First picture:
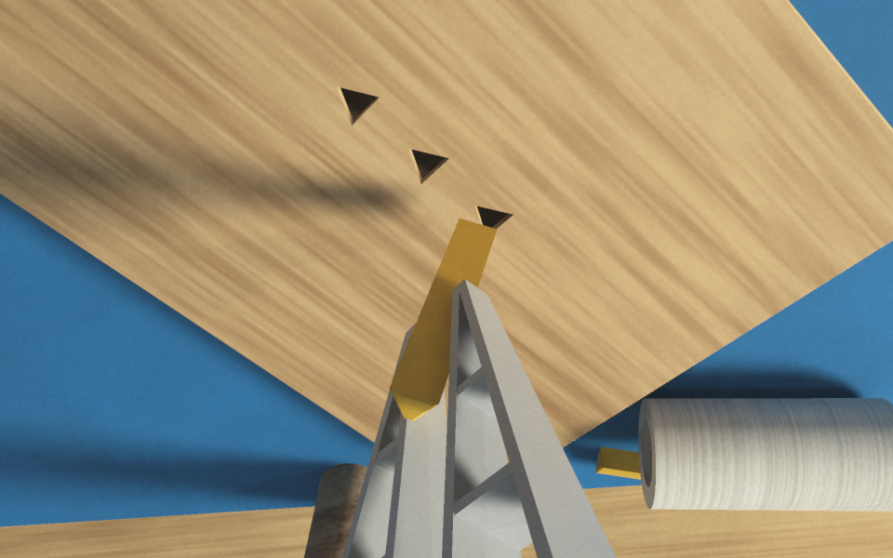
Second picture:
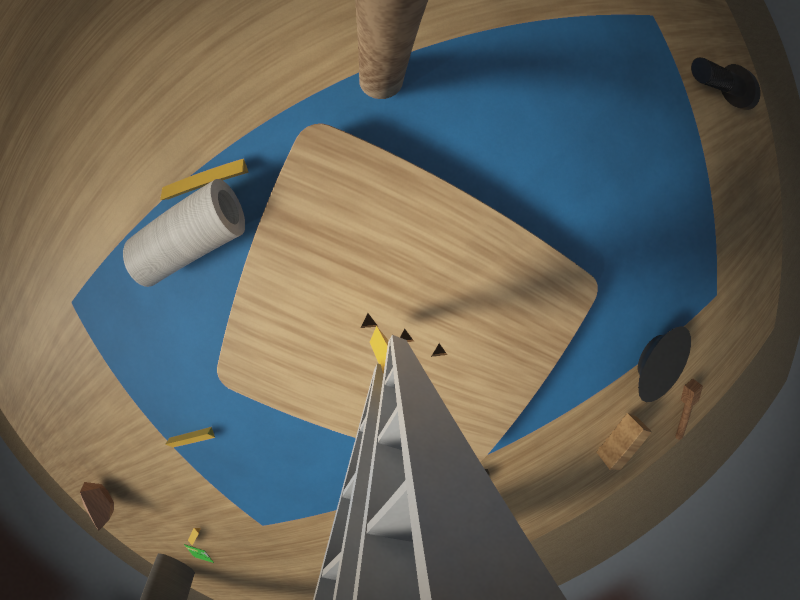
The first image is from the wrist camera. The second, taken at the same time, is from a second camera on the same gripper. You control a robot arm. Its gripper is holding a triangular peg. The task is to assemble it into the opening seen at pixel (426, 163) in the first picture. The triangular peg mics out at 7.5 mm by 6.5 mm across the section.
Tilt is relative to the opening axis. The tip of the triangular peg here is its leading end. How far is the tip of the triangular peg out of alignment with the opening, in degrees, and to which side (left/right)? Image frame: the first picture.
10 degrees, right

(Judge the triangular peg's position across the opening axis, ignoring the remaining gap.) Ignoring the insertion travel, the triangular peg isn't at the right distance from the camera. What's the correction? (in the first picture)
Bring it closer to the camera.

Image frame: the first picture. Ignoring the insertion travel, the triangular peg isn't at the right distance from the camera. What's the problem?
It's too far from the camera.

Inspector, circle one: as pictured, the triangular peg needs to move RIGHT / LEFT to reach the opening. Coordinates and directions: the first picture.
Left

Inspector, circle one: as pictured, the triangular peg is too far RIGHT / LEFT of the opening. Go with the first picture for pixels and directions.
Right

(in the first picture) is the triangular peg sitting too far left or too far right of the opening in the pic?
too far right
